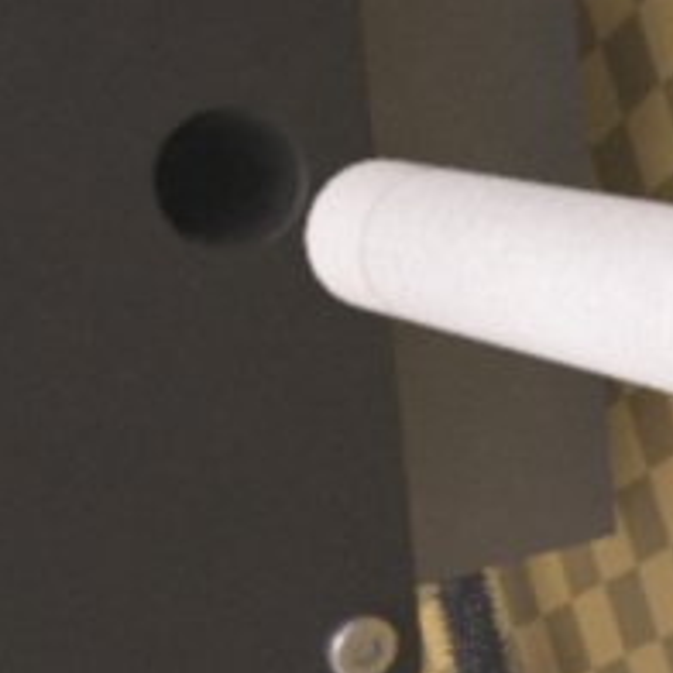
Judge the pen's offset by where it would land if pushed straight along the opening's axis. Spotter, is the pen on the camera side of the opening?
Yes

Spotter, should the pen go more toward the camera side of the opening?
No

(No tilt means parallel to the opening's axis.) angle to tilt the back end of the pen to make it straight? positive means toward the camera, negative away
+2°

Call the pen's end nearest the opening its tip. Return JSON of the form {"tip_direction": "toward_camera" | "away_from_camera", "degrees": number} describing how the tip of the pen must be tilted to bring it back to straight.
{"tip_direction": "away_from_camera", "degrees": 2}

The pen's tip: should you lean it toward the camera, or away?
away

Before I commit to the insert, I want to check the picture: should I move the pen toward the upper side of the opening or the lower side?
Move it toward the upper side in the picture.

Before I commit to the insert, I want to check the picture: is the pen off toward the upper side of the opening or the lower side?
It's off toward the lower side in the picture.

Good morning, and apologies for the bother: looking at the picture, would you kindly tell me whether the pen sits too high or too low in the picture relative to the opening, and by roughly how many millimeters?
Too low, by 2 mm
